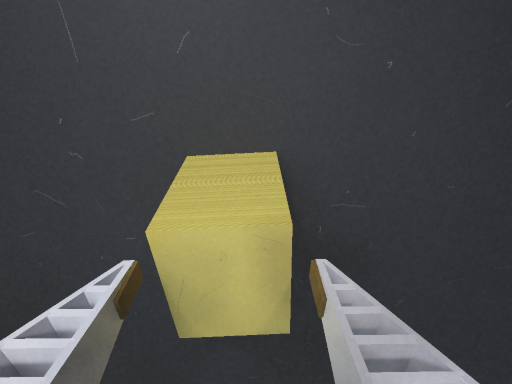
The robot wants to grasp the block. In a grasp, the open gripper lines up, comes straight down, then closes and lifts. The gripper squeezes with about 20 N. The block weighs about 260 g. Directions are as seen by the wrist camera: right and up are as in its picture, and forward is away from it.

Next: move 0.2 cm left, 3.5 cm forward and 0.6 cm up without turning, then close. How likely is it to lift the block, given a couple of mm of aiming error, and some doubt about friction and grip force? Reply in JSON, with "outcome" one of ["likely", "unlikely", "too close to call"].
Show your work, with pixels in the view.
Open fingertips: (166, 238) and (292, 238)
Their height above the table: 4.9 cm
Way in: clear.
The fingers overlap it by 2.7 cm from their tips.
Width at the pads: 5.6 cm
Once gripped, the pads press on it head-on.
Weight: about 260 g
Center of mass: (232, 235), 0.7 cm horizontally from the middle of where it's gripped
The pads can hold that.
Answer: {"outcome": "likely"}

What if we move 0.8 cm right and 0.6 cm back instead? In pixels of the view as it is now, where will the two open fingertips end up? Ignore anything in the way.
(156, 275) and (335, 273)

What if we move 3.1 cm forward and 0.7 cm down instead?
(167, 265) and (297, 264)

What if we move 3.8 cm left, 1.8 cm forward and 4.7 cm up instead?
(73, 154) and (218, 154)

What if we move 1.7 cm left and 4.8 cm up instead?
(98, 147) and (267, 147)

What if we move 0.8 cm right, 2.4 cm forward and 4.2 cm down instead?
(179, 341) and (315, 340)

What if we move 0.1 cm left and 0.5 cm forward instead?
(143, 265) and (304, 264)
